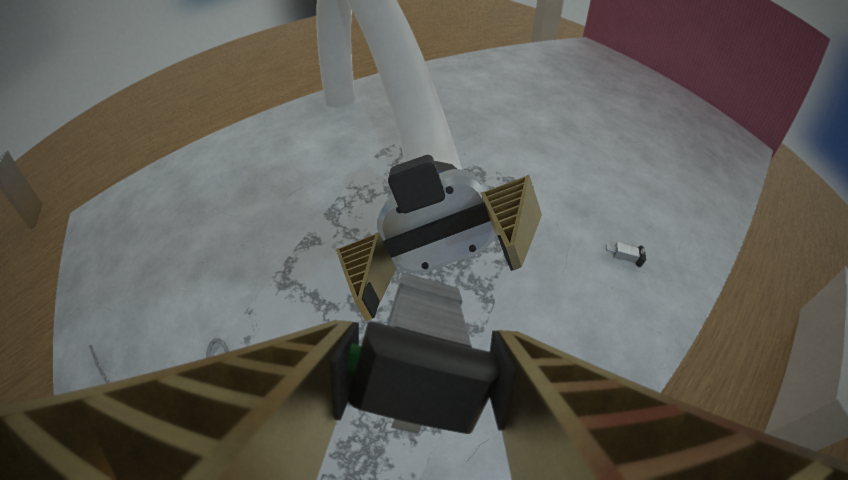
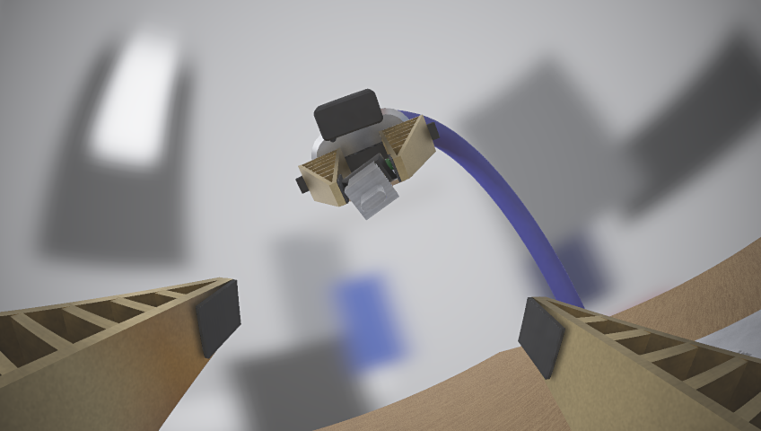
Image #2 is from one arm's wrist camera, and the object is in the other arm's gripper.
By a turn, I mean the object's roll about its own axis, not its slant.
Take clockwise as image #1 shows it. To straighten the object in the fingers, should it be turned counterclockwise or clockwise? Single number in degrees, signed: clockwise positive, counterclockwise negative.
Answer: -14
